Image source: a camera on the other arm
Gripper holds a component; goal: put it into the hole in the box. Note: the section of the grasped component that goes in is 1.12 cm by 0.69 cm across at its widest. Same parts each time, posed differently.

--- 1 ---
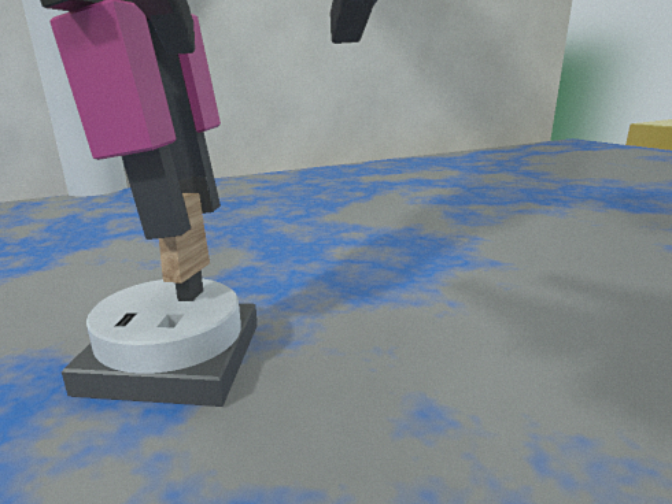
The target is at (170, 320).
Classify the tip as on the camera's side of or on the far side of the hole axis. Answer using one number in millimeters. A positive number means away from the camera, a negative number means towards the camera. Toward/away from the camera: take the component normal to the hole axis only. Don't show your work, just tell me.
21
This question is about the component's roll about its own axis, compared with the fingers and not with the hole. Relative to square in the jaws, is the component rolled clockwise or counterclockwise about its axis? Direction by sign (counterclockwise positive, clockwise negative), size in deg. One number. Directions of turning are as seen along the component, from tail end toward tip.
-5.7
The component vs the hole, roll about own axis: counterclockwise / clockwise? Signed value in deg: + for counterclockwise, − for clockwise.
-10.9
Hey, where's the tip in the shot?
(190, 295)
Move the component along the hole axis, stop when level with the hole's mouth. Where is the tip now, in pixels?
(190, 296)
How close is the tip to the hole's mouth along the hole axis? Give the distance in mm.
0 mm

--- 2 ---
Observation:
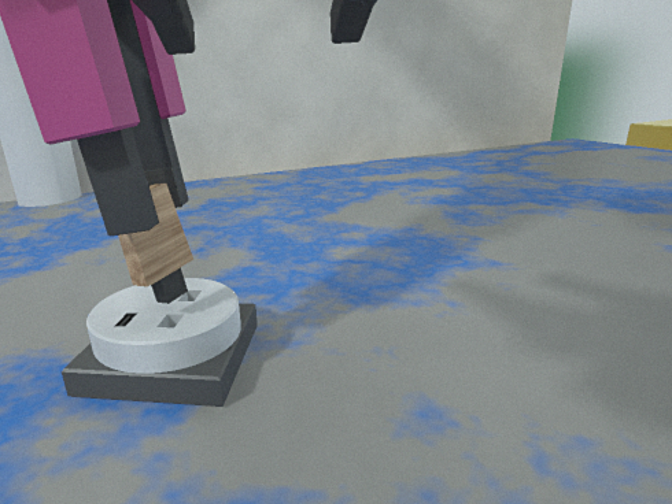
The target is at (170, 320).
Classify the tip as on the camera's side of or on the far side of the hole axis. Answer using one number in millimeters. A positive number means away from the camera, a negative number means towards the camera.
5
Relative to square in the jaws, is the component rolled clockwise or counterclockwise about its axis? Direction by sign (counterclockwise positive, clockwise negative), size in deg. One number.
-25.7
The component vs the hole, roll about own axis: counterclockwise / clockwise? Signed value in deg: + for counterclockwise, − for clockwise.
-25.6
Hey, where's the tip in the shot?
(172, 297)
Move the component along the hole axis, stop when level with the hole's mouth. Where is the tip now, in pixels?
(175, 314)
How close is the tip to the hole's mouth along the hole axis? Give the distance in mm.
8 mm

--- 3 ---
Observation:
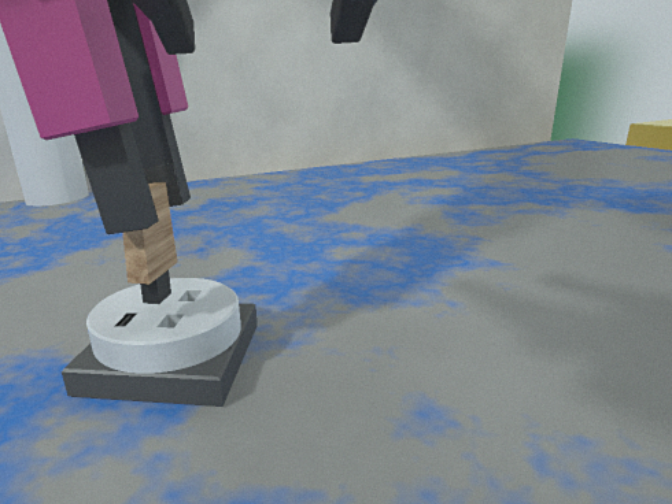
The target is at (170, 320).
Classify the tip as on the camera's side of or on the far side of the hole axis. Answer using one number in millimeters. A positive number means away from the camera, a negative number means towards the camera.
2
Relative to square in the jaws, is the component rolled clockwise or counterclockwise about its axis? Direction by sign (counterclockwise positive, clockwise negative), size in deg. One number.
-2.1
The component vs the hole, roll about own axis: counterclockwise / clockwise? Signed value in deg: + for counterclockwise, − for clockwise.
-3.2
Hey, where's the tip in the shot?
(157, 298)
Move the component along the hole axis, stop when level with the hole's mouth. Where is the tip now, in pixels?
(161, 320)
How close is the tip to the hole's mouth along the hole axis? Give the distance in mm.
10 mm

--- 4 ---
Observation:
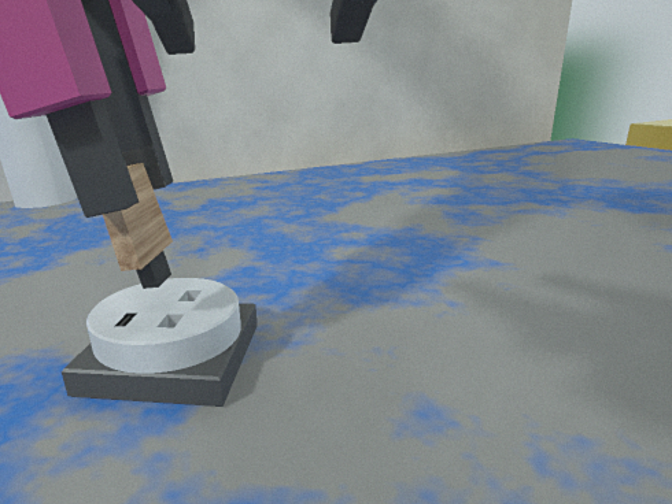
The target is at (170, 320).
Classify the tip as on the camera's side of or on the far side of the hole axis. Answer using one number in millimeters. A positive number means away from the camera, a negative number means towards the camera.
1
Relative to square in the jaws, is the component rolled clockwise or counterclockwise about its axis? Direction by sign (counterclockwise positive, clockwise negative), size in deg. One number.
-6.5
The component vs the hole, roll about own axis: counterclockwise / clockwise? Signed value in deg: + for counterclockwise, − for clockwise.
-6.2
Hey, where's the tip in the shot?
(157, 281)
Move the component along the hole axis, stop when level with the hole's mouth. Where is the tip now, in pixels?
(164, 320)
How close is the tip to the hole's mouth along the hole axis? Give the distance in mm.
17 mm

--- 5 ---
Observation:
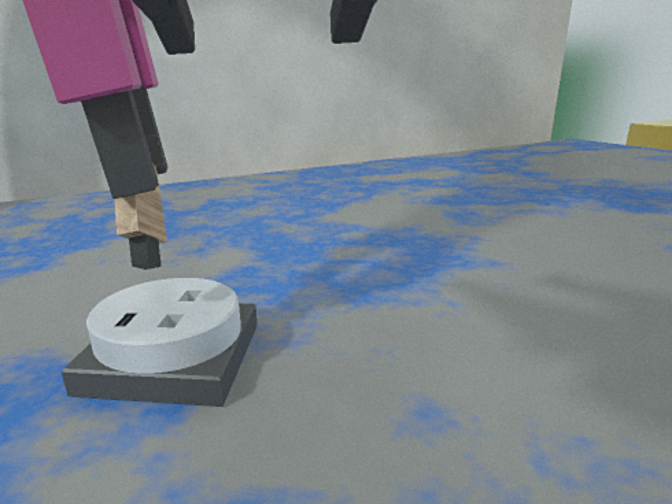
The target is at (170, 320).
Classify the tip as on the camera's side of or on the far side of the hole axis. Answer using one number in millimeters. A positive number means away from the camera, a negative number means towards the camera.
3
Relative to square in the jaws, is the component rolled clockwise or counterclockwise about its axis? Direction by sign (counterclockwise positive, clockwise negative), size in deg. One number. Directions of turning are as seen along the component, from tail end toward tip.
-14.0
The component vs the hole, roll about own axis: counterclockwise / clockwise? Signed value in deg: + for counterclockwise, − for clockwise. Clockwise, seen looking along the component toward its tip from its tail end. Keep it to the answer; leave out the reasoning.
0.9
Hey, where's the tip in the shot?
(147, 266)
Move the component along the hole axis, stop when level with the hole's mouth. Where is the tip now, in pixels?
(156, 320)
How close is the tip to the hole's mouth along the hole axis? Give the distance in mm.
23 mm

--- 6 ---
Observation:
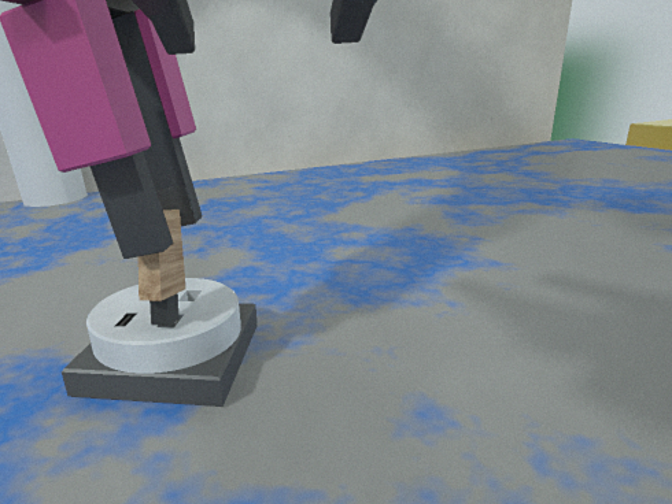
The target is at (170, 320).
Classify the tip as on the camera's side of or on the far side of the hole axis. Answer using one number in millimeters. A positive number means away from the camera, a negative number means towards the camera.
-4
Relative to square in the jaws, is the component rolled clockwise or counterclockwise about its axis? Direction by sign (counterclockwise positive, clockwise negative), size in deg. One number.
0.0
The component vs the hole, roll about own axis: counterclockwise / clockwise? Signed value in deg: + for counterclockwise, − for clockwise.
0.0
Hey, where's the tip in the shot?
(165, 322)
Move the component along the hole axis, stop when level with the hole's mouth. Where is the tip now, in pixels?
(166, 325)
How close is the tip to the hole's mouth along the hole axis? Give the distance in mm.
1 mm

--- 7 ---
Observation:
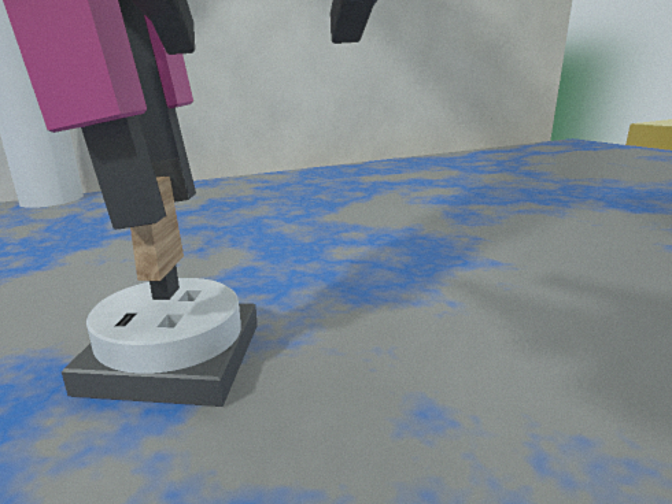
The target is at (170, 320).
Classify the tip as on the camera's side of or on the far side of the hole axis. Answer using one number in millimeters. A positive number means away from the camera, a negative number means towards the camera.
0
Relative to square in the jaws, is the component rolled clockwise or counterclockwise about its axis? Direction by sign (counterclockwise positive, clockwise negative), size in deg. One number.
0.0
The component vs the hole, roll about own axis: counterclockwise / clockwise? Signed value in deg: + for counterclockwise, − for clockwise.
0.0
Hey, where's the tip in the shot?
(166, 294)
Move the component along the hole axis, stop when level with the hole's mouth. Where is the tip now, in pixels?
(170, 320)
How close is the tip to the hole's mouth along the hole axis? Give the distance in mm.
12 mm

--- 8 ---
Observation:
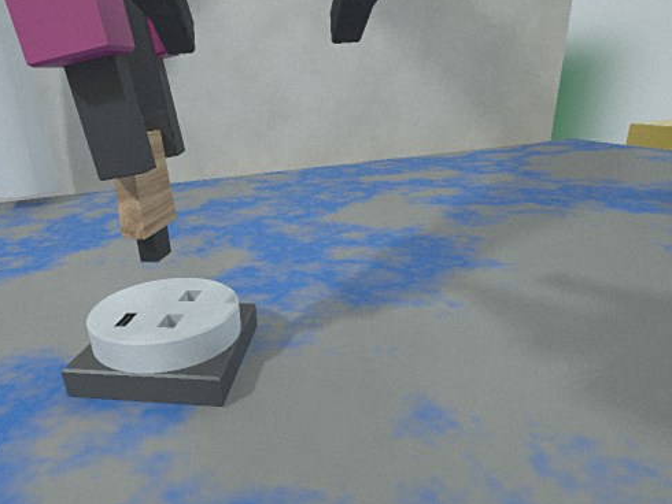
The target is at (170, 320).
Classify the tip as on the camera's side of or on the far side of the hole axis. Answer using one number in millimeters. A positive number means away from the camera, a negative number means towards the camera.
-4
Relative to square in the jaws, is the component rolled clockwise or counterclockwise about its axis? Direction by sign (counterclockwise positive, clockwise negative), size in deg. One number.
-6.9
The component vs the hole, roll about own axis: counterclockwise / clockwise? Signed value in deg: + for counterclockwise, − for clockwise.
-4.1
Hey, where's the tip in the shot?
(156, 257)
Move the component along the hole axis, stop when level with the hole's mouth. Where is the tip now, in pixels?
(167, 326)
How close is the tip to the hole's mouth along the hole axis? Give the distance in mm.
28 mm
